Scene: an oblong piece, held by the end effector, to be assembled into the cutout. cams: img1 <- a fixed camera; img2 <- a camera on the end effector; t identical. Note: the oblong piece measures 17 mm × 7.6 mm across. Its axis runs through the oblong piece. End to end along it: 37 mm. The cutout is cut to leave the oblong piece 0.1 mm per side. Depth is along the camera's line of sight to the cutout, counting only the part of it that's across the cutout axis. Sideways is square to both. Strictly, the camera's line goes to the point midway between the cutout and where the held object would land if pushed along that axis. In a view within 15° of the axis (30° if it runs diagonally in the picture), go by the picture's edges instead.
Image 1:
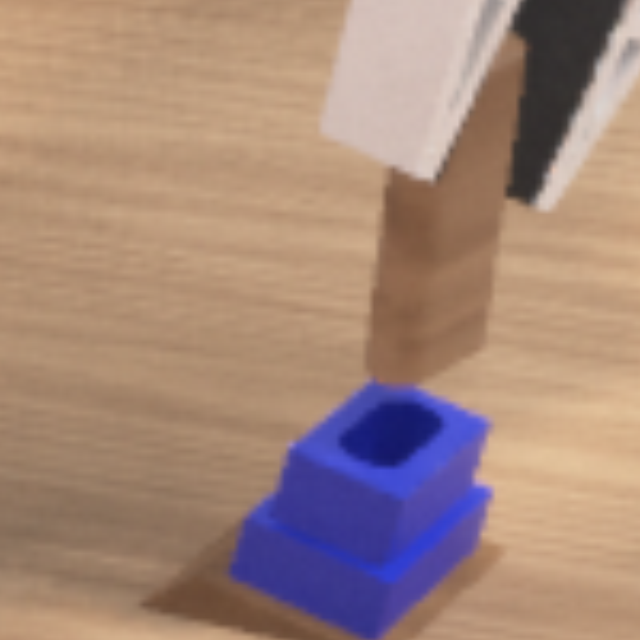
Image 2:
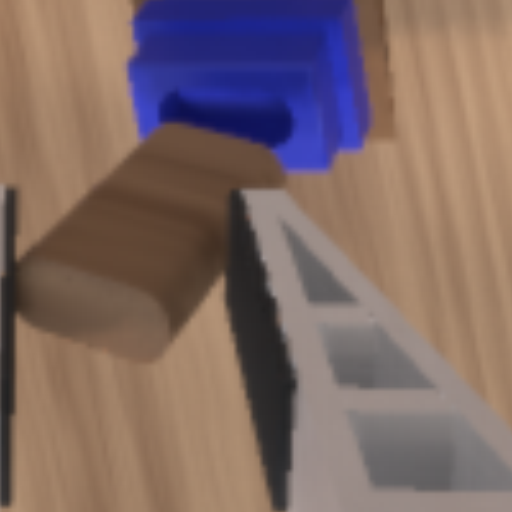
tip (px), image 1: [423, 358]
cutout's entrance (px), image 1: [392, 432]
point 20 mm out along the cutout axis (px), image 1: [438, 277]
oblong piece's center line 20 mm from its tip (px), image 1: [445, 196]
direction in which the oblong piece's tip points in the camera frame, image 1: [-0.01, 0.84, 0.54]
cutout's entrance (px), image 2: [224, 118]
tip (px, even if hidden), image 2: [217, 161]
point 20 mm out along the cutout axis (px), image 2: [177, 205]
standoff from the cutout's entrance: 9.3 mm
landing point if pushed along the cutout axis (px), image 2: [237, 123]
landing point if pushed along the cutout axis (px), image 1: [402, 430]
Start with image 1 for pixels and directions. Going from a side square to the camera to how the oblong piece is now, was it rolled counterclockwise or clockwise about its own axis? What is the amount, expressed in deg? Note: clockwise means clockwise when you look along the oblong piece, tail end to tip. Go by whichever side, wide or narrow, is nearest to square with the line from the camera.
clockwise, 33°
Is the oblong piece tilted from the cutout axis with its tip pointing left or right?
right
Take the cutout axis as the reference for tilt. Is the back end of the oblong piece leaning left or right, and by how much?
Left, 8°
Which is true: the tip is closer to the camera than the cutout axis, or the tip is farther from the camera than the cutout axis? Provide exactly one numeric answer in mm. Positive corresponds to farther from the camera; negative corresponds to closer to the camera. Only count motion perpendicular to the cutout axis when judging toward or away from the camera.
1.3
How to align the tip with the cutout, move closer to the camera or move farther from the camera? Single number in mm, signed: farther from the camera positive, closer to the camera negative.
-1.3
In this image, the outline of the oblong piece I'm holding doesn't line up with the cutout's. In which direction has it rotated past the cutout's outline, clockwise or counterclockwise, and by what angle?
Clockwise, 12°.
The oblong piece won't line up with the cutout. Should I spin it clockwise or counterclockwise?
Spin it 12° counterclockwise.
